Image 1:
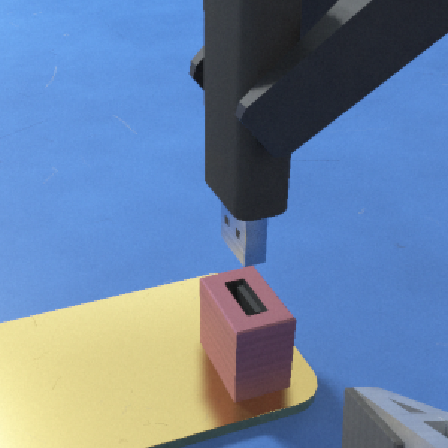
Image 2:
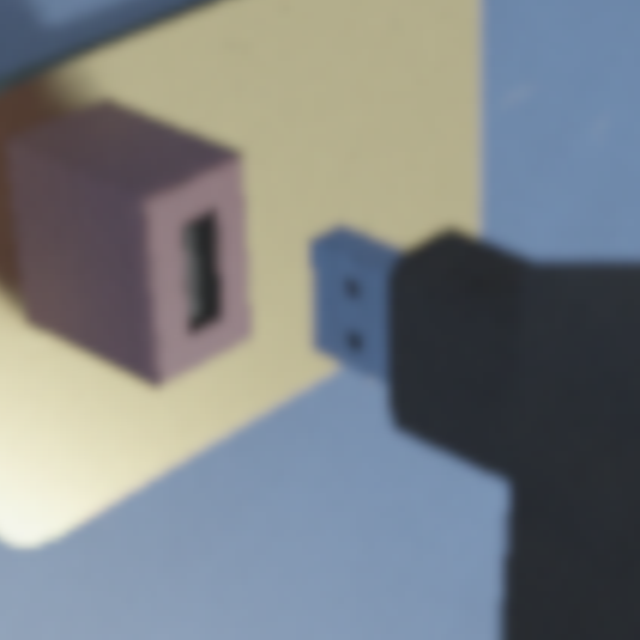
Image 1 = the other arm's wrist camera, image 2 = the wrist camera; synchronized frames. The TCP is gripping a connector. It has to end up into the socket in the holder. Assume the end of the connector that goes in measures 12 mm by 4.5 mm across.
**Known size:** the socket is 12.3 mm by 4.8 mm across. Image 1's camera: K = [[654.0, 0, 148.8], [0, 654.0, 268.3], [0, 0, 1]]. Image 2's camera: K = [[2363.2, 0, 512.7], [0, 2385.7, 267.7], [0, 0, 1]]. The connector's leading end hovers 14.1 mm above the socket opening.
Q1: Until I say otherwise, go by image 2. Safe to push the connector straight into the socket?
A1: Not yet. Move the connector 3 mm down in the image. Then guide it straight in.
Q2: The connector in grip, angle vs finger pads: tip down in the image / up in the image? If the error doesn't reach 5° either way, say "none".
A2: none
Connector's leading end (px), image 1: (242, 249)
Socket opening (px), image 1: (245, 296)
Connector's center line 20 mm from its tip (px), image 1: (245, 156)
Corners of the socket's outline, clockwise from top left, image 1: (223, 282), (244, 278), (268, 310), (247, 316)
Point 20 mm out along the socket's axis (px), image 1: (248, 215)
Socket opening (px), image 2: (203, 272)
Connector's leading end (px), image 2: (325, 286)
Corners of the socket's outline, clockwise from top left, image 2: (180, 224), (217, 206), (224, 319), (188, 338)
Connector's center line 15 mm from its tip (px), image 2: (447, 339)
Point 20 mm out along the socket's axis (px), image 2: (355, 341)
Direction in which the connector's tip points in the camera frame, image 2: [-0.77, -0.31, 0.56]
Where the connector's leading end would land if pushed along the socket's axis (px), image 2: (218, 240)
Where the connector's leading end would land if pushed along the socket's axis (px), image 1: (240, 305)
